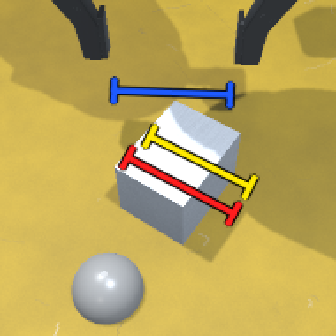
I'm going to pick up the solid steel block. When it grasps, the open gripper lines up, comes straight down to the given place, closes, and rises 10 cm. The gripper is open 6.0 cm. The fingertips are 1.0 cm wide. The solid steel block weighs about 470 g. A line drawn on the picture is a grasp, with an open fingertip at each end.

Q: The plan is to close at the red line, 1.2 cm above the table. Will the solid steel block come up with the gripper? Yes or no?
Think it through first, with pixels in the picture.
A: Open fingertips: (127, 157) and (233, 213)
Way in: clear.
The fingers overlap it by 2.2 cm from their tips.
Width at the pads: 3.6 cm
Once gripped, the pads press on it head-on.
Weight: about 470 g
Center of mass: (178, 171), 0.3 cm horizontally from the middle of where it's gripped
The pads can hold that.
Answer: Yes
